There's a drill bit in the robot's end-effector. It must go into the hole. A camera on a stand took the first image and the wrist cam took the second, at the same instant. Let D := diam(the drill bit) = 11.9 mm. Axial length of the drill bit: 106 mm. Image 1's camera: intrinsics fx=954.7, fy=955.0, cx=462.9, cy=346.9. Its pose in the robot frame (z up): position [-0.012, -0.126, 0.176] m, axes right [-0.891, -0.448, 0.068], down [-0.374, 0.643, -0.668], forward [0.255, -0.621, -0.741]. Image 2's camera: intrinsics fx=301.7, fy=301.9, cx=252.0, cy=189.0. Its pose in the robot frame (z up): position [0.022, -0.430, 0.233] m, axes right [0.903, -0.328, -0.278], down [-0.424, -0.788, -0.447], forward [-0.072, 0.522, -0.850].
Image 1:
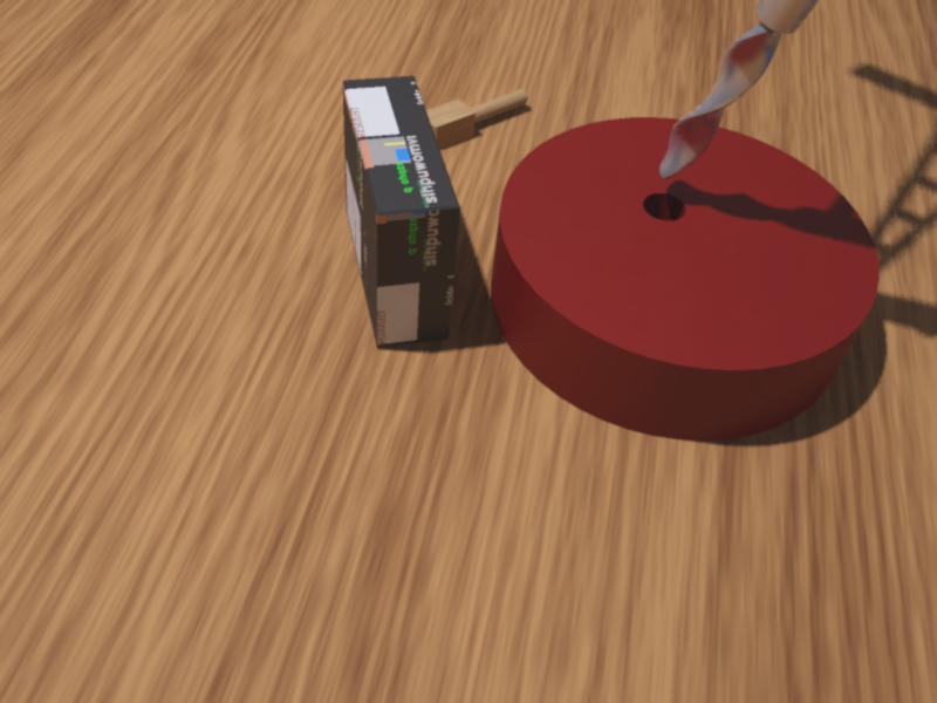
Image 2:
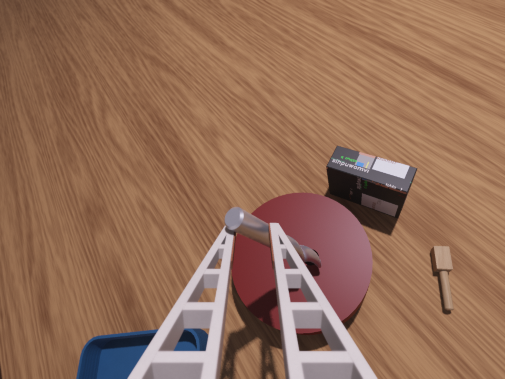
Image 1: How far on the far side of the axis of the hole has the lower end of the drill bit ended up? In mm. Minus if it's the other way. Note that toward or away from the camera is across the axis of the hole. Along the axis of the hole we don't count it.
7.6
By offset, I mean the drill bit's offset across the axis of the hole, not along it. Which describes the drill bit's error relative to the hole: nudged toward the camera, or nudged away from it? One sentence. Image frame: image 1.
It's nudged away from the camera.
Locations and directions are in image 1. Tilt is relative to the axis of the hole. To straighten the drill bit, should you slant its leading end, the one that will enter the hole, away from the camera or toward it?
toward
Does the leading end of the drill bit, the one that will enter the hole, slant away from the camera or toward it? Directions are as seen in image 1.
away
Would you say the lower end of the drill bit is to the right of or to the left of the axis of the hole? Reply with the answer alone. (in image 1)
Left
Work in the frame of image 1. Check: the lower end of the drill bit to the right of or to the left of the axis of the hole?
Left
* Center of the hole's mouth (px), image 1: (664,206)
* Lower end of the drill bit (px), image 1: (669,166)
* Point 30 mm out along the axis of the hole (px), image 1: (688,124)
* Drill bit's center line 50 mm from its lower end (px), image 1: (757,44)
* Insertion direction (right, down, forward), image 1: [-0.07, 0.67, 0.74]
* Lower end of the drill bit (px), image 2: (316,260)
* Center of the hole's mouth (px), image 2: (310,257)
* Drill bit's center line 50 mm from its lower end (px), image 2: (285,244)
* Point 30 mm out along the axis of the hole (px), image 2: (305,246)
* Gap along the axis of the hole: 9.4 mm
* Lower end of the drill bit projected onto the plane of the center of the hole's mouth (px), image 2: (318,263)
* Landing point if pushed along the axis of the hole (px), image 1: (662,190)
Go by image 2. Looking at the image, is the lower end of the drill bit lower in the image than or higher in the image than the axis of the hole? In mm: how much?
Lower, 5.7 mm
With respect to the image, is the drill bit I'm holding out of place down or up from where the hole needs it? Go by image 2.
down
